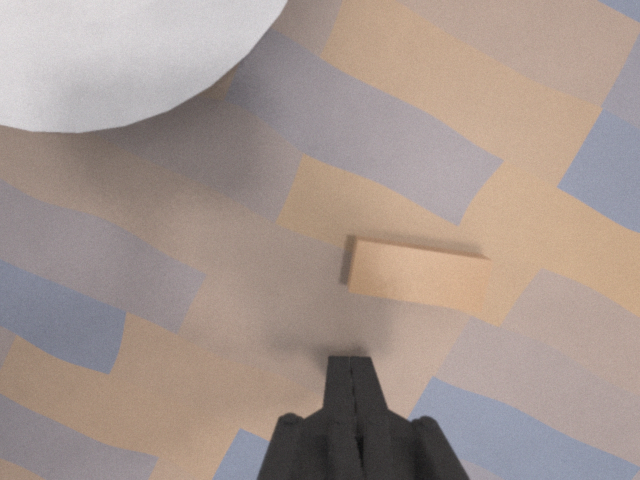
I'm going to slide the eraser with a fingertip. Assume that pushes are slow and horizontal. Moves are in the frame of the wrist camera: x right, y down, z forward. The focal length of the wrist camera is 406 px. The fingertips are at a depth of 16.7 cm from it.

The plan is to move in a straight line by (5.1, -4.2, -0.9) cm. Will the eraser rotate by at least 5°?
Yes.
